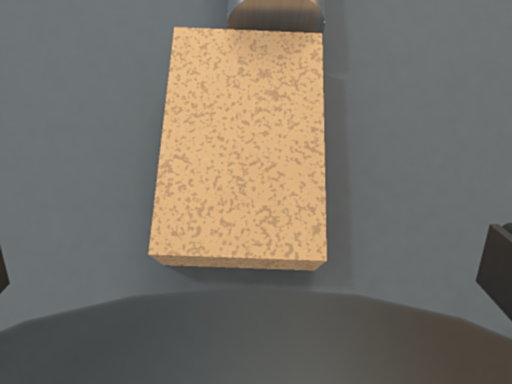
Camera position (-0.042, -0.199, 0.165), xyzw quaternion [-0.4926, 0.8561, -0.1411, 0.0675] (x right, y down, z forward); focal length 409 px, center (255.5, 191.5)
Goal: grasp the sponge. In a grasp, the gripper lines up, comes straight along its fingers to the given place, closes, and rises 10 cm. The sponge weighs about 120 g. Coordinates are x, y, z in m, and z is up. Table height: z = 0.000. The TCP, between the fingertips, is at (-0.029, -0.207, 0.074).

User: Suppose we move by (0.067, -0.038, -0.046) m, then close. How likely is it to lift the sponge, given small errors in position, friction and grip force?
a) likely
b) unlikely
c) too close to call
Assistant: a
